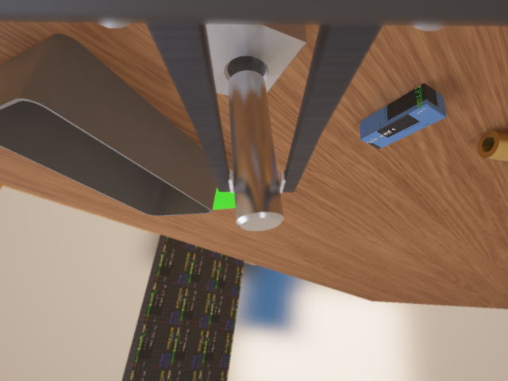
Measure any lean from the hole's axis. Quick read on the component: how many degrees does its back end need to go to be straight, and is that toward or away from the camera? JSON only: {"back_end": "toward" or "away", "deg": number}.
{"back_end": "away", "deg": 5}
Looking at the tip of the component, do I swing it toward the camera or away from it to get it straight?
Toward
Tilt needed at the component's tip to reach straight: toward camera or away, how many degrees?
Toward, 5°
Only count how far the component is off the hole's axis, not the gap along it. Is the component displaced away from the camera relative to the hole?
No
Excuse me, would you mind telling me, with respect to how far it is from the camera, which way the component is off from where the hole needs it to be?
Too near the camera
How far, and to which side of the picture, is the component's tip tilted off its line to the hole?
5° to the left
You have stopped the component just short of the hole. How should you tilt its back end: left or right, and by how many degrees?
Left, 5°
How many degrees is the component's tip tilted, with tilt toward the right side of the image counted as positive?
-5°
